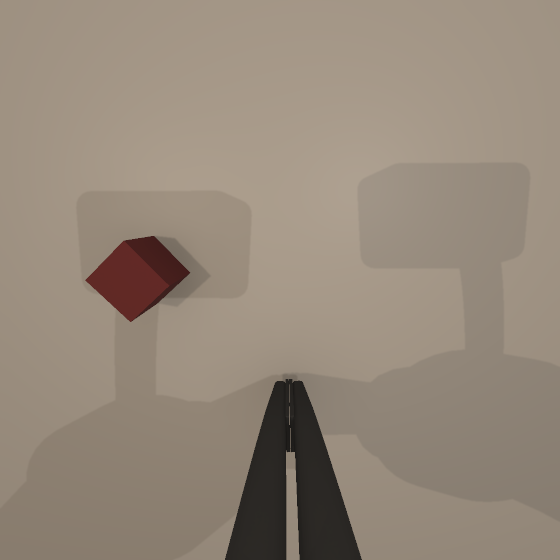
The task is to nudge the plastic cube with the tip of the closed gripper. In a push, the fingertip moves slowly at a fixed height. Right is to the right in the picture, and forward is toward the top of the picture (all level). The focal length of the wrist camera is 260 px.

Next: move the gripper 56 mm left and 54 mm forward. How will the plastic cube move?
It slides along with almost no turn.

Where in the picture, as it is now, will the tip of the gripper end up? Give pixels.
(164, 286)

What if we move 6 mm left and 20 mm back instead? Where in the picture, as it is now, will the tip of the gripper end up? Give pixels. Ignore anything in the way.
(277, 428)
